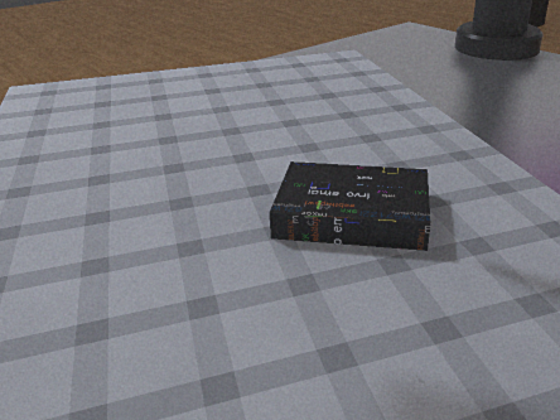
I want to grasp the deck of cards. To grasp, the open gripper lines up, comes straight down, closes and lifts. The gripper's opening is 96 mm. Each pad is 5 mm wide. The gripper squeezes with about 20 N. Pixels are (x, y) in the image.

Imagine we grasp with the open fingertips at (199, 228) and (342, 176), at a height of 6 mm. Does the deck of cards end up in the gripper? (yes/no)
no
